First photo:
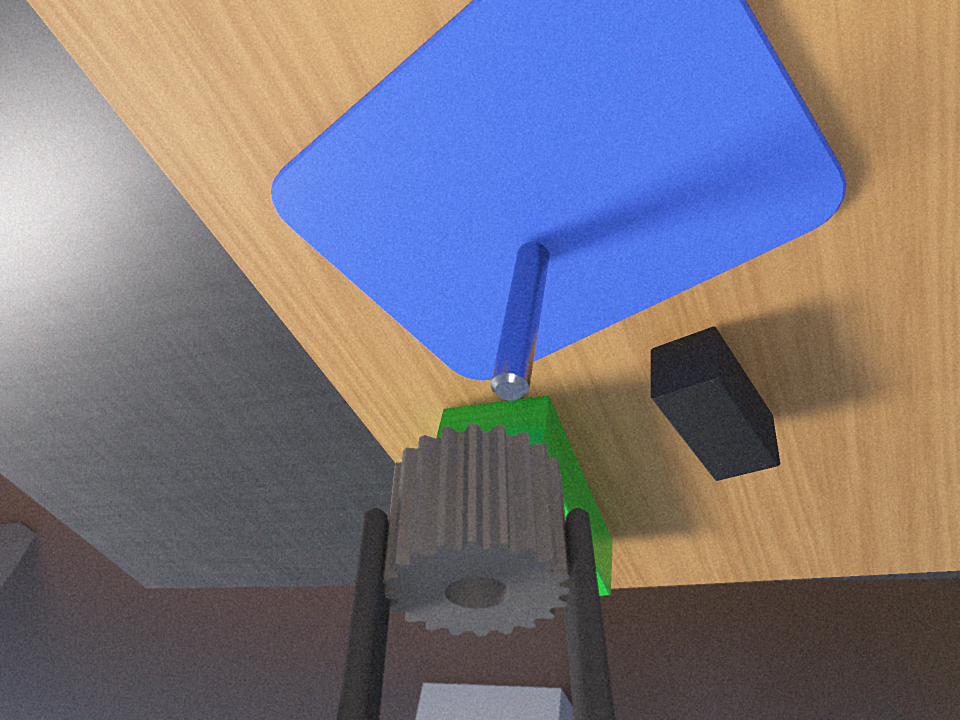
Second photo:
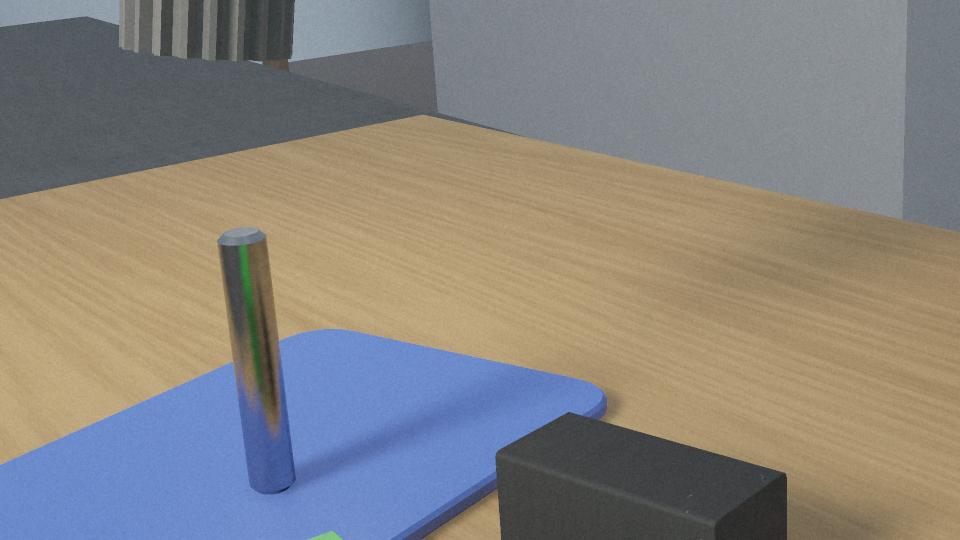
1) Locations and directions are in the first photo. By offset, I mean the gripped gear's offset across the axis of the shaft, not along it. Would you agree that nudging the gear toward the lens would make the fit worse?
Yes
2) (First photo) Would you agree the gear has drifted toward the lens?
Yes
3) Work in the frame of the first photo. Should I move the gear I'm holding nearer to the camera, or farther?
I should move it farther.
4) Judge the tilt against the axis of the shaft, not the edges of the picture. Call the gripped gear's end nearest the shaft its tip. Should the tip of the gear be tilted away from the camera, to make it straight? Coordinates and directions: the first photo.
No
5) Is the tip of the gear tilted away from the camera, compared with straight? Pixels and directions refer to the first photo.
Yes
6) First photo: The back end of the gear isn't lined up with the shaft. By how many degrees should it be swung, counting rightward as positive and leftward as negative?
-9°
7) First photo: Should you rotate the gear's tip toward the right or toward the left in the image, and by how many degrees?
Toward the right, 9°
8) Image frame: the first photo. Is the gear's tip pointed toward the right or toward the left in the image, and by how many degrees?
Toward the left, 9°
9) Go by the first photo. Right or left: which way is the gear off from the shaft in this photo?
It's off to the left.
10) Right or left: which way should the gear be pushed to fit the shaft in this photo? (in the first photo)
It should be pushed to the right.
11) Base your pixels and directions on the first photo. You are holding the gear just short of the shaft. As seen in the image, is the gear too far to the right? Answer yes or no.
No
